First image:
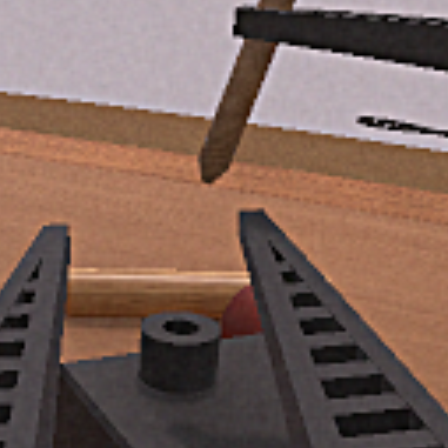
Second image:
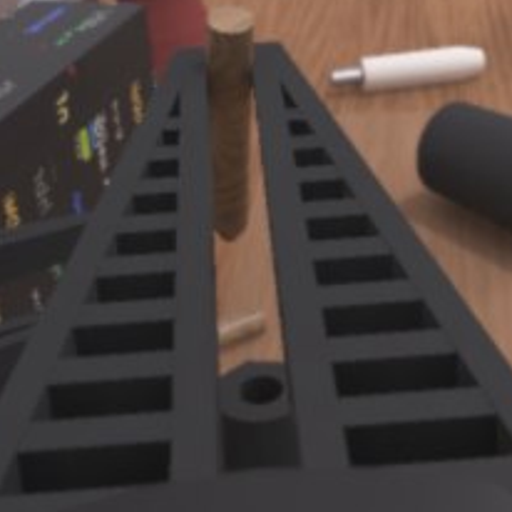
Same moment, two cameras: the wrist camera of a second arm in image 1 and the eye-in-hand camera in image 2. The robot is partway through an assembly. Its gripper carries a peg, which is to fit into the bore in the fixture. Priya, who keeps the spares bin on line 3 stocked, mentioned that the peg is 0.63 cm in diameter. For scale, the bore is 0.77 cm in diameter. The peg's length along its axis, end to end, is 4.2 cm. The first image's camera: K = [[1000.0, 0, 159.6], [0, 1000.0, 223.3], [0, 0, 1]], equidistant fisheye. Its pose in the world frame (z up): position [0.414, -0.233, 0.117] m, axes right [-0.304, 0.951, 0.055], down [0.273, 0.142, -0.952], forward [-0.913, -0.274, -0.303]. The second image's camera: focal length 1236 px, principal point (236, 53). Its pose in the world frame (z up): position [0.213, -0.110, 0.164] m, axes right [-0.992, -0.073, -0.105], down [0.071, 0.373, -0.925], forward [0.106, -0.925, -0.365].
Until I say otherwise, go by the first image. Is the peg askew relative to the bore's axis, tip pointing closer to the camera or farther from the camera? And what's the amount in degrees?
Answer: closer, 4°
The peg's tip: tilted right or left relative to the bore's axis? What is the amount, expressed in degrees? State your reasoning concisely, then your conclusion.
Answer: Tip at (205, 182)
30 mm back along its center line: (264, 34)
If it were straight, that would be at (216, 24)
The difference has a component of 48.4 px right
At about 5.44 px/mm, that's 48.4 / 5.44 = 8.9 mm
Its rear end leans asin(8.9 / 30) = 17° that way, so its tip points left
Answer: left, 17°
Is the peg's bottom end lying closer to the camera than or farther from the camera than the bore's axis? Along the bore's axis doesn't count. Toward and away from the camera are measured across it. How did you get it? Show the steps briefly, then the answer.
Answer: The first image: tip at (205, 182), bore at (181, 327)
The second image: tip at (228, 237), bore at (260, 389)
Let g be the gap along the axis, d the offset away from the first image's camera, and s the offset to the right in the first image
s ≈ 2.9 mm
In the first image it looks 27.6 mm out along the axis: 0.92 g + 0.4 d = 27.6
In the second image it looks -2.2 mm across the axis (right is positive): 0.99 d + 0.13 s = -2.2
Solving: g = 31.1 mm, d = -2.6 mm
Answer: closer
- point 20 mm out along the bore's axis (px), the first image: (187, 233)
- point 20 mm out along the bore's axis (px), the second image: (248, 287)
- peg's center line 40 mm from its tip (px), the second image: (230, 31)
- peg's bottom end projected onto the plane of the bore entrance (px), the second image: (248, 403)
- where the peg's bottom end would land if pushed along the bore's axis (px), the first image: (195, 333)
